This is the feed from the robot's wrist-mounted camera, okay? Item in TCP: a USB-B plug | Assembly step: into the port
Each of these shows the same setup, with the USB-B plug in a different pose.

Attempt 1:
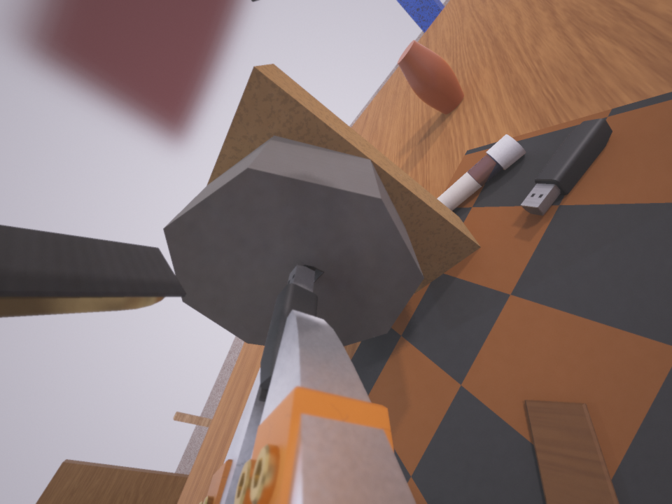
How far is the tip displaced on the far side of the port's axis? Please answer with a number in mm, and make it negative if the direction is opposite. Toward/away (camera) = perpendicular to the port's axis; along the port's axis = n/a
-2
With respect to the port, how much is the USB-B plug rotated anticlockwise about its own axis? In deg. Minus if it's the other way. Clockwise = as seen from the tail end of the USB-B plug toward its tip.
0

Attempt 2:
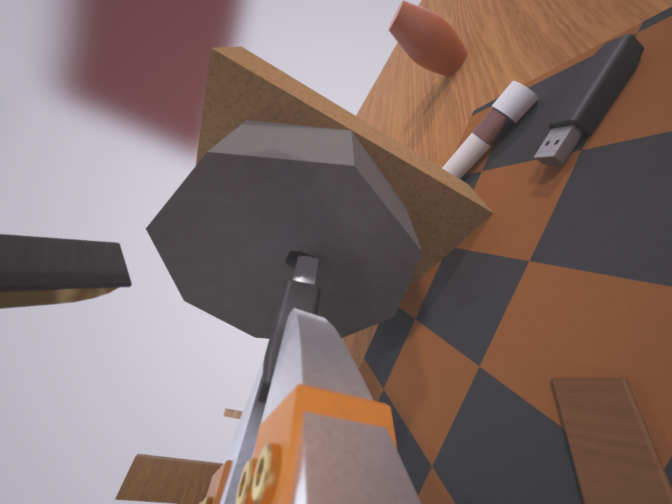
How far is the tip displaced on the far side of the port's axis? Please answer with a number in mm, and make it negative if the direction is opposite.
-2
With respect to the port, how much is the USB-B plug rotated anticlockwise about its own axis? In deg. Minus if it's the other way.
+12

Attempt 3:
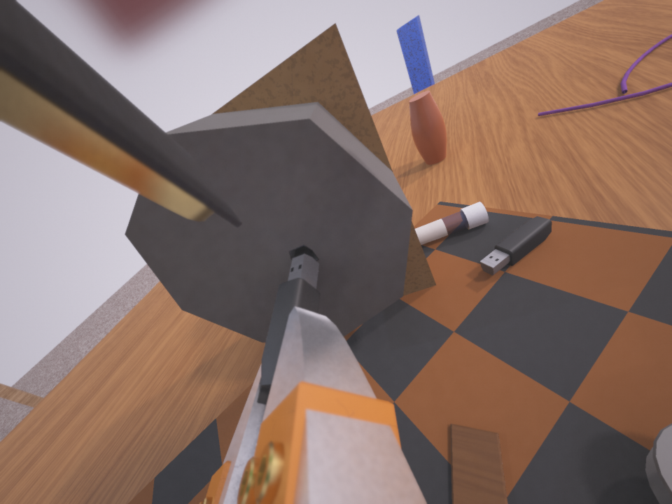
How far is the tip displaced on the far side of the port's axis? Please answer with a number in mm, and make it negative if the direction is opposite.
+1
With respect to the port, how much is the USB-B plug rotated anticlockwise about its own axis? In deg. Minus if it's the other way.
+4

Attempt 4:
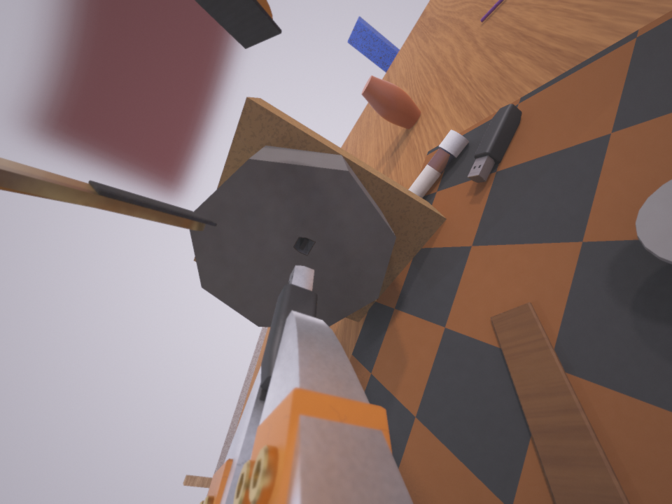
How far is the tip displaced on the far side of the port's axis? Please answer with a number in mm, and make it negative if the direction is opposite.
-4
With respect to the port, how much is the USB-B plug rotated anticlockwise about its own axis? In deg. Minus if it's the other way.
+3

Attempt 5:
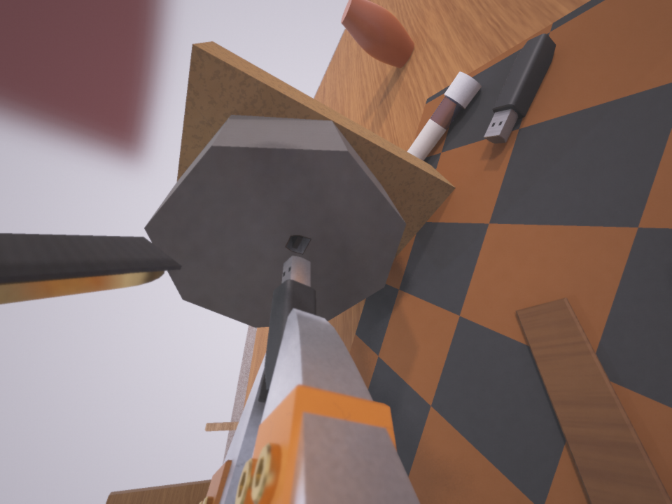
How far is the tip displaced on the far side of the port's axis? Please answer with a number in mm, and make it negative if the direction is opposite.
-1
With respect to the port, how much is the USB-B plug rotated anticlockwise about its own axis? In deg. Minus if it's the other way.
-13

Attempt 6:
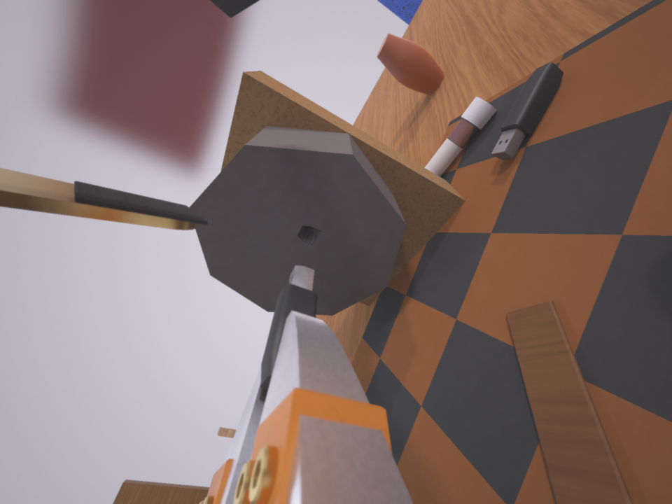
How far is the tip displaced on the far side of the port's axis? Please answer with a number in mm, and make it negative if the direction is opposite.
0
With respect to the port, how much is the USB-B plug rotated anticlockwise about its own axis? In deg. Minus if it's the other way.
0

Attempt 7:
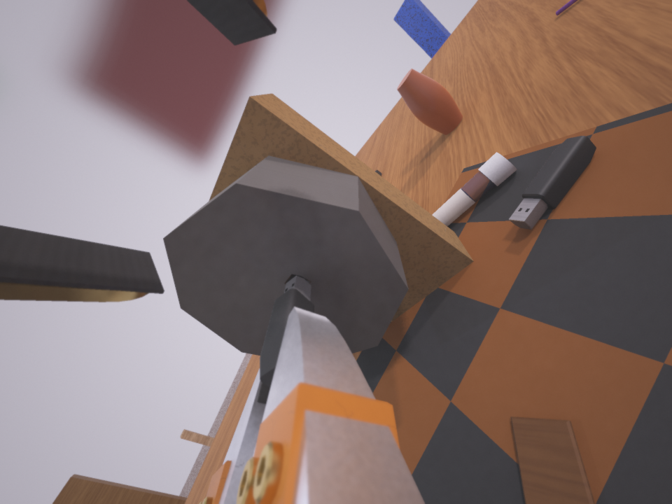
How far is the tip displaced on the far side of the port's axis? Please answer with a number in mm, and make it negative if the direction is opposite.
-3
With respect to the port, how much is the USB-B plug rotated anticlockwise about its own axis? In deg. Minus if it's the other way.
-16

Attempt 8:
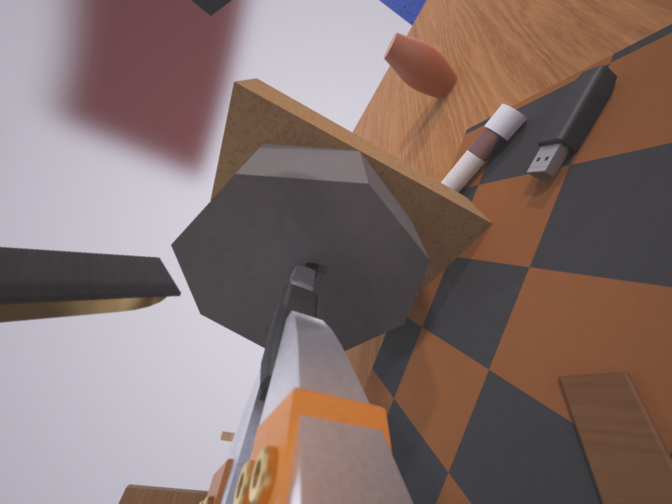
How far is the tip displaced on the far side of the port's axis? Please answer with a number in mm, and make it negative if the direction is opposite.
-1
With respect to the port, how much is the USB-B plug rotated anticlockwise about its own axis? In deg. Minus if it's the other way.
-1
